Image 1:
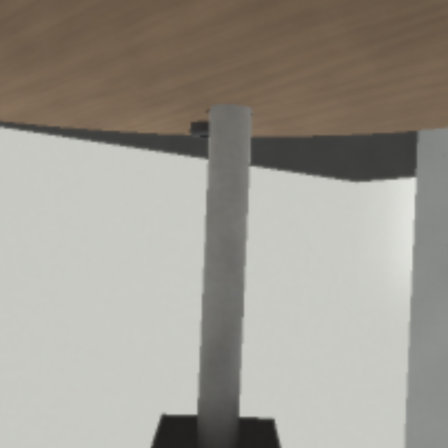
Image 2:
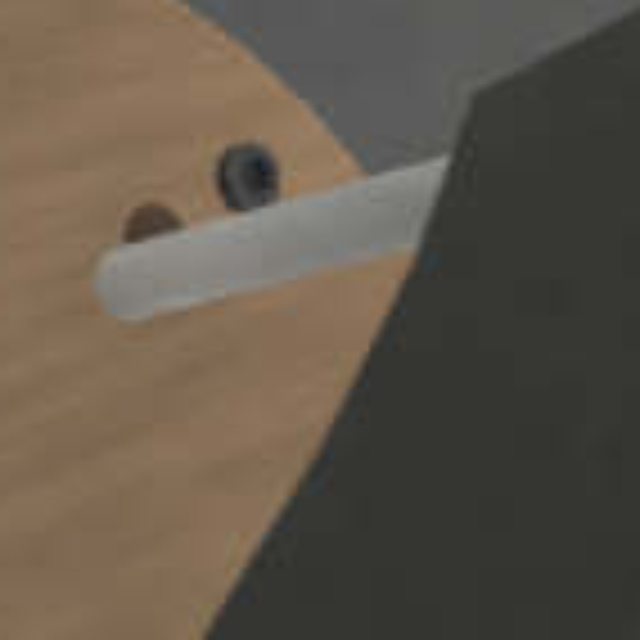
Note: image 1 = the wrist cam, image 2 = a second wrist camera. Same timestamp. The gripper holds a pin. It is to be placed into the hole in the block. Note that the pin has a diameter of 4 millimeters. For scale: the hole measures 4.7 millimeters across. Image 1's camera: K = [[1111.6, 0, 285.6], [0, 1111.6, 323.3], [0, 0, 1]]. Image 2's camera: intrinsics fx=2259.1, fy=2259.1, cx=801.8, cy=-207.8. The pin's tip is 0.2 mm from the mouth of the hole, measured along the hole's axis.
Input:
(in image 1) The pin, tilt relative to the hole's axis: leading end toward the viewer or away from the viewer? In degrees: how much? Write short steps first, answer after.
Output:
Leading end at [231, 108]
30 mm back along its center line: [217, 421]
If it were straight, that would be at [218, 421]
The difference has a component of 0.1 px away from the viewer
At about 1.05 px/mm, that's 0.1 / 1.05 = 0.1 mm
Its tail end leans asin(0.1 / 30) = 0° that way
Final answer: 0°
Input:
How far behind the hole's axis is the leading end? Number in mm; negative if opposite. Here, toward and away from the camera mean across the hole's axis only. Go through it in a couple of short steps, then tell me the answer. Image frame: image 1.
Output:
Image 1: leading end at [231, 108], hole at [229, 112]
Image 2: leading end at [124, 284], hole at [156, 244]
Let g be the gap along the axis, d the offset away from image 1's camera, and s the offset to the right in image 1
s ≈ 0.2 mm
In image 1 it looks -0.4 mm out along the axis: 0.98 g + 0.17 d = -0.4
In image 2 it looks 1.6 mm across the axis (down is positive): -0.52 d - 0.85 s = 1.6
Solving: g = 0.2 mm, d = -3.4 mm
Final answer: -3.4
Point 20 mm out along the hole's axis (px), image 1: [220, 315]
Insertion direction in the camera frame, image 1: [0.04, -1.00, -0.01]
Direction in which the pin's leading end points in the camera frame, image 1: [0.04, -1.00, -0.01]
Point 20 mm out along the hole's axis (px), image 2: [417, 172]
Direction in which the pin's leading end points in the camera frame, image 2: [-0.82, 0.29, 0.49]
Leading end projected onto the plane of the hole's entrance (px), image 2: [122, 284]
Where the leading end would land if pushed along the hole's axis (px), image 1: [231, 106]
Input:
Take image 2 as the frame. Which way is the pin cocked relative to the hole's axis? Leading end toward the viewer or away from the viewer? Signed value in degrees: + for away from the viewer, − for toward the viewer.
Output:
0
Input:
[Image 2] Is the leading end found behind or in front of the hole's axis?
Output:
In front
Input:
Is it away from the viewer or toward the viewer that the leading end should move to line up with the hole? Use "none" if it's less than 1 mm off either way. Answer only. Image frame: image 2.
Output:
Away
